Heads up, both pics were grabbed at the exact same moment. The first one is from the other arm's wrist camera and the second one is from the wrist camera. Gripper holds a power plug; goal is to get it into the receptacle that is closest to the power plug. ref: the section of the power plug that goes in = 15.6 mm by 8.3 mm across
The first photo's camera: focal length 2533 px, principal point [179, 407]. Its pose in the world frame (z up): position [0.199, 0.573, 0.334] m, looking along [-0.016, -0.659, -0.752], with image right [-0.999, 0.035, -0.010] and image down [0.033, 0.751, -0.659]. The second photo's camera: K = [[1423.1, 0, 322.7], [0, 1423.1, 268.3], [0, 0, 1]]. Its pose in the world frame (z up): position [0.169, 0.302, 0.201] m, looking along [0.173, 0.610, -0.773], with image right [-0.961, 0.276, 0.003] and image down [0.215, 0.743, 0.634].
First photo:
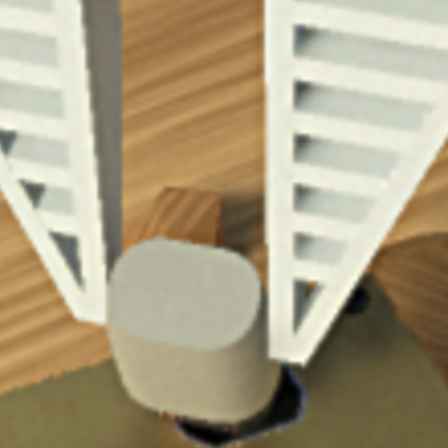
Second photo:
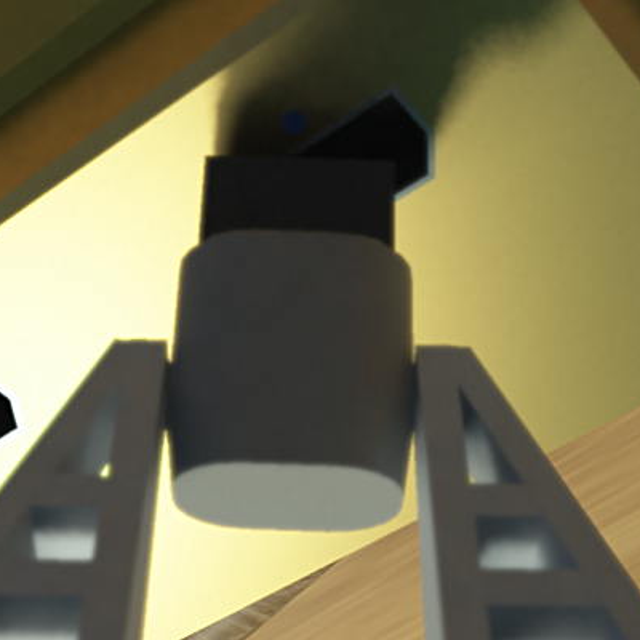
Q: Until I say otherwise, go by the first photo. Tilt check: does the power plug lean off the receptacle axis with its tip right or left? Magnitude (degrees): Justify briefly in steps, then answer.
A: Tip at [208, 396]
20 mm back along its center line: [191, 325]
If it were straight, that would be at [208, 281]
The difference has a component of 16.8 px left
At about 8.71 px/mm, that's 16.8 / 8.71 = 1.9 mm
Its tail end leans asin(1.9 / 20) = 5° that way, so its tip points right
Answer: Right, 5°

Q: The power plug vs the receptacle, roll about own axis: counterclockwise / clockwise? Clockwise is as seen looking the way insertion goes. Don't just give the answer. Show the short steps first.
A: Across its tip, its midline runs from [147, 383] to [271, 408]
Matched to the receptacle, that would run from [150, 423] to [266, 368]
So it's rolled about 40° clockwise
Answer: Clockwise

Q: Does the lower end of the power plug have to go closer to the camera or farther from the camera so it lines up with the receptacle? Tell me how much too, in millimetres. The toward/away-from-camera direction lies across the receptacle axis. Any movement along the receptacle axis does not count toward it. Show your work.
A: The first photo: tip at [208, 396], receptacle at [241, 409]
The second photo: tip at [298, 185], receptacle at [346, 175]
Let g be the gap along the axis, d the offset away from the first photo's camera, and s the offset to the right in the first photo
s ≈ -4.0 mm
In the first photo it looks 1.6 mm out along the axis: 0.66 g + 0.75 d + 0.01 s = 1.6
In the second photo it looks 0.8 mm out along the axis: 0.58 g - 0.8 d - 0.16 s = 0.8
Solving: g = 1.5 mm, d = 0.9 mm
Answer: Closer, 0.9 mm

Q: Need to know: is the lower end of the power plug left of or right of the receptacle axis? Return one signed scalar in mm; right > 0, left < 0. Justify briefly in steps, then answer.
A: Tip at [208, 396], receptacle at [241, 409]
Gap along the axis ≈ 1.5 mm
Pushed straight in, it lands at [208, 404]
Its miss has a component of 32.5 px left
Scale that way ≈ 8.22 px/mm
Offset = 32.5 / 8.22 = 4.0 mm
Answer: -4.0

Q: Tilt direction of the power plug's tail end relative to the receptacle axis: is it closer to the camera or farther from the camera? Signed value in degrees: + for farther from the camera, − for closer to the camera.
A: -18
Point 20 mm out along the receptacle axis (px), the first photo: [242, 295]
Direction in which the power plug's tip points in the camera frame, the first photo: [0.11, 0.40, 0.91]
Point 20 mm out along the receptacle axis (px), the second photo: [350, 331]
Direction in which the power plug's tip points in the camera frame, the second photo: [0.02, -0.85, 0.53]
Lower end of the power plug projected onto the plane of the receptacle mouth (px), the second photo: [299, 175]

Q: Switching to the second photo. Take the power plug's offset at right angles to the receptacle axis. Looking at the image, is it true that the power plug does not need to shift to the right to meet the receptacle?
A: No
